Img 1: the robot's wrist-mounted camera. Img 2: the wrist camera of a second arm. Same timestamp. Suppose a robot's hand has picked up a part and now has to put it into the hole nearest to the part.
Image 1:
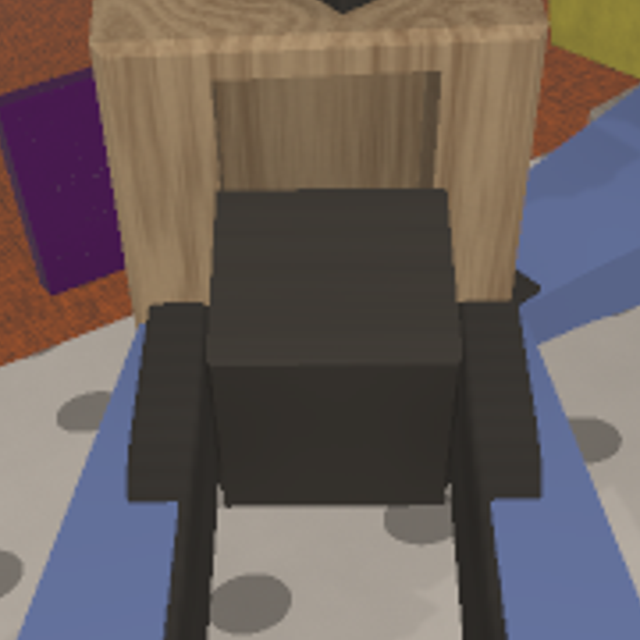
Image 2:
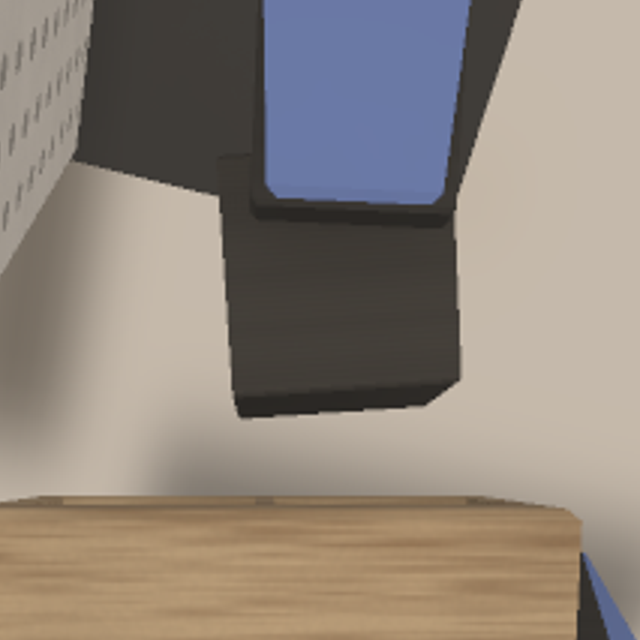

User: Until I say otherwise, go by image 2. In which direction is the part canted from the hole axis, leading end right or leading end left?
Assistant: Right
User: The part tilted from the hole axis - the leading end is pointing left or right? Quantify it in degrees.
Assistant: 4° right
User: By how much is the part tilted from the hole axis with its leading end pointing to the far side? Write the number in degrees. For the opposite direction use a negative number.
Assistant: -3
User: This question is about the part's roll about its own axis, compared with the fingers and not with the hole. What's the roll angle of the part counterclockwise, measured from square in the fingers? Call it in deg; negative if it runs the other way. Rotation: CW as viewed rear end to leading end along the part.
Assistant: 0
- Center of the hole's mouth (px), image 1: [327, 170]
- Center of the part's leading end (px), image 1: [331, 268]
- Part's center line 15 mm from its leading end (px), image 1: [333, 379]
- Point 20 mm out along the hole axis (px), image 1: [340, 298]
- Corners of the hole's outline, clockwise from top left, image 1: [210, 80], [441, 70], [429, 249], [226, 259]
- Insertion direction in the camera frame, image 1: [-0.06, -0.76, 0.65]
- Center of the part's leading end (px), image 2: [339, 402]
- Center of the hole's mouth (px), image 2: [380, 500]
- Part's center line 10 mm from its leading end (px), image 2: [333, 306]
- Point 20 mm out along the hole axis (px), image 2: [384, 308]
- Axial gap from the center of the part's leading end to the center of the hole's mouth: 10.4 mm
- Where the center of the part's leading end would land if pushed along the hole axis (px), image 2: [337, 500]
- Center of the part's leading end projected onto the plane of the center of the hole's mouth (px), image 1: [325, 205]
